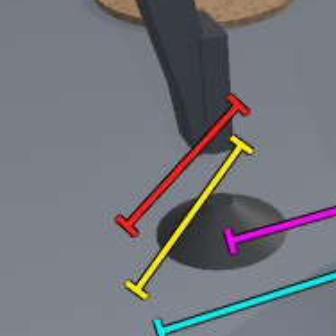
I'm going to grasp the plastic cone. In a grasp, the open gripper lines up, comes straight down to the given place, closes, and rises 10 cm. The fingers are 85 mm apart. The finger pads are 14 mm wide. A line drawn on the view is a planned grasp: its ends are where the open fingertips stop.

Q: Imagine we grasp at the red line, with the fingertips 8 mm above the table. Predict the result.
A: The fingers miss it, and close on air.
